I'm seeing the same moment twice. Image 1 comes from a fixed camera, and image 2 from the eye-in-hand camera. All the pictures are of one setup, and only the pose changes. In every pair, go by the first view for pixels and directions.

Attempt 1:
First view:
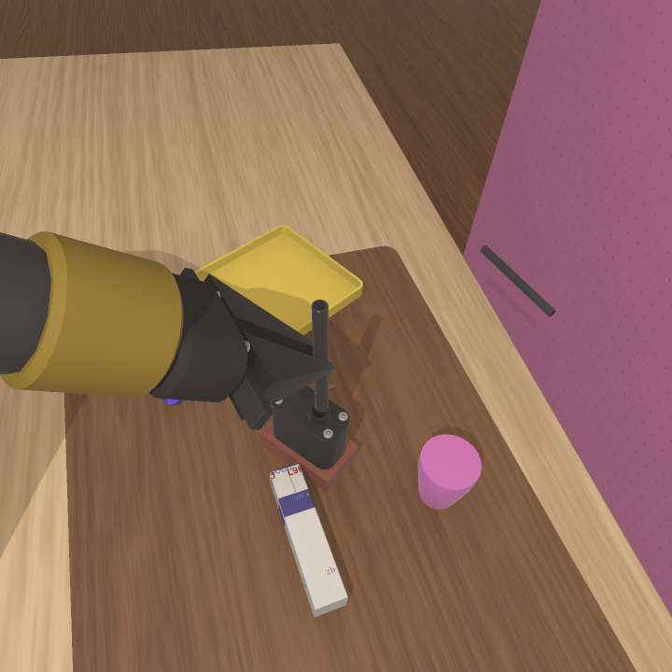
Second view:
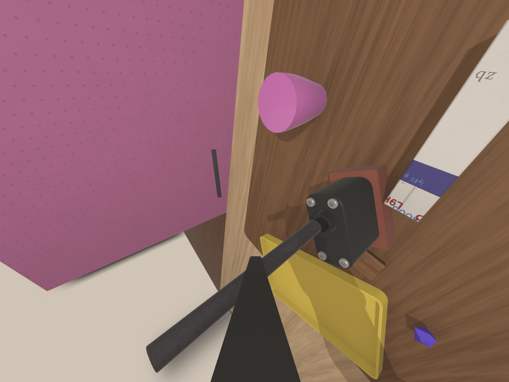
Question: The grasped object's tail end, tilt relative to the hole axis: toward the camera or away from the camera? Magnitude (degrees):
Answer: toward, 2 degrees
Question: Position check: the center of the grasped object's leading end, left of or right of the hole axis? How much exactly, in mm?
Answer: right, 1.3 mm
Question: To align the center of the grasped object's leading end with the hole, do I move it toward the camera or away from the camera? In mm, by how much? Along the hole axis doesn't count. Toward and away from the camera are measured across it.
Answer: toward, 0.8 mm

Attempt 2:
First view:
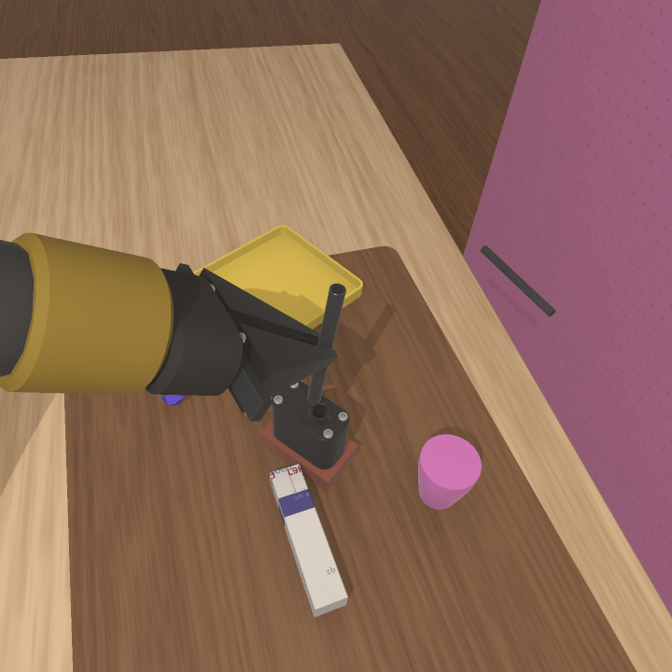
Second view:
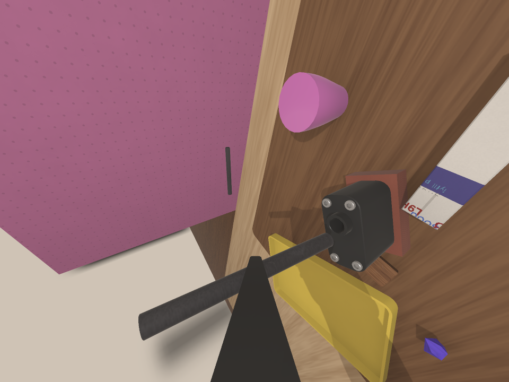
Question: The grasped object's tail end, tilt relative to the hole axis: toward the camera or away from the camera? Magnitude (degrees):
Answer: away, 1 degree
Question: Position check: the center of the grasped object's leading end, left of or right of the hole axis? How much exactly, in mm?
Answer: left, 4.1 mm
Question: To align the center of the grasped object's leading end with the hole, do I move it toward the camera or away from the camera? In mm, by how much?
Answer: toward, 0.8 mm
